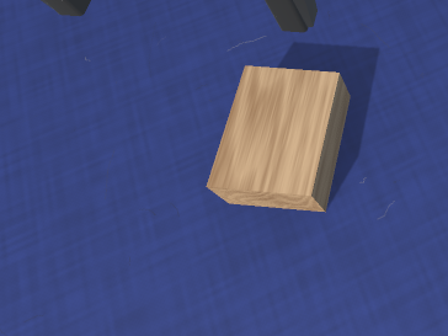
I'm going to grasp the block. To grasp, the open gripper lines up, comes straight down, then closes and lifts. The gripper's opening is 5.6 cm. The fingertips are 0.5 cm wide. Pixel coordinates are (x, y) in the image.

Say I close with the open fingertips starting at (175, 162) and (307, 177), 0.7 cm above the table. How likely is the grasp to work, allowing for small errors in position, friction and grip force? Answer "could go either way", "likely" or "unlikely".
unlikely
